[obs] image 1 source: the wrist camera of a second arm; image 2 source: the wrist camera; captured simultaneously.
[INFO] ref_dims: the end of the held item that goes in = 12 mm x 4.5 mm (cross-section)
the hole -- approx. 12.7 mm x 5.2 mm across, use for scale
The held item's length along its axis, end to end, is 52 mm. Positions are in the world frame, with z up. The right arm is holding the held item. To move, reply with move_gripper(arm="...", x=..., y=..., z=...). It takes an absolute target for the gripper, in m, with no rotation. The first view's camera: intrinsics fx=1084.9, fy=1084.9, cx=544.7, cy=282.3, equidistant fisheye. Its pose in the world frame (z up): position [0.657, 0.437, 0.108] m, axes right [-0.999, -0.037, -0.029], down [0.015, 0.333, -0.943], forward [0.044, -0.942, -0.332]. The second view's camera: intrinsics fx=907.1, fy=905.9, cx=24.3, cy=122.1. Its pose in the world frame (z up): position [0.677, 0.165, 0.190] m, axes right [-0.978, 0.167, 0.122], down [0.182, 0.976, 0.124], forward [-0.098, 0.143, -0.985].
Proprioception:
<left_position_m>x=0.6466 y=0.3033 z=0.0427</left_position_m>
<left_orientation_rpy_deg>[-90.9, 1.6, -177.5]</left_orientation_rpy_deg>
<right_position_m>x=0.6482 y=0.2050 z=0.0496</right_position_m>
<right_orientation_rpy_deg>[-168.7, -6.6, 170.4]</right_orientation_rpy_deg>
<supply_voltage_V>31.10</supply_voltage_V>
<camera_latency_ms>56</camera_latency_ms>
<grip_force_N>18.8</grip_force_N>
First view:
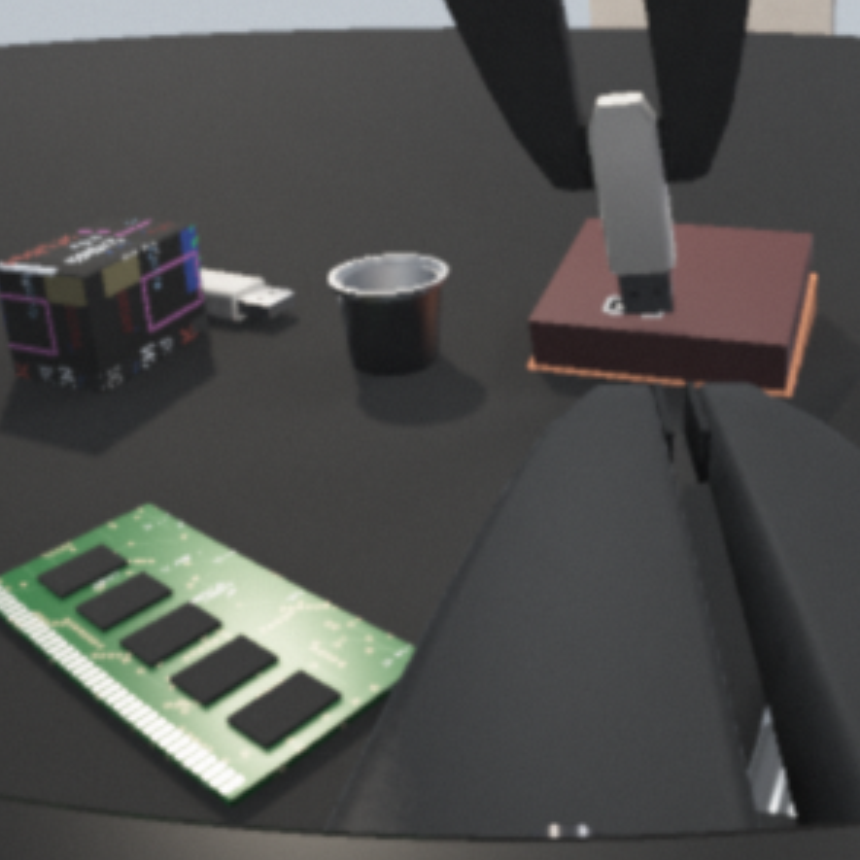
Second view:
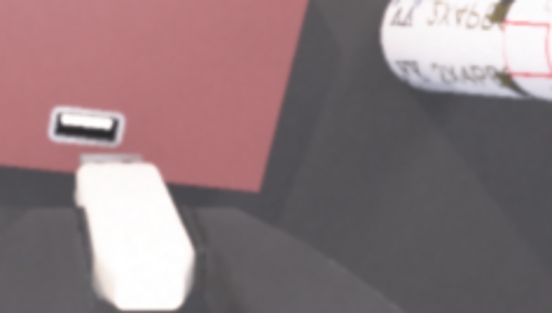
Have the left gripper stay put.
move_gripper(arm="left", x=0.6466, y=0.3033, z=0.0427)
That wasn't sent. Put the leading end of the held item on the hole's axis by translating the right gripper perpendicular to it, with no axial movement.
move_gripper(arm="right", x=0.6514, y=0.1980, z=0.0509)
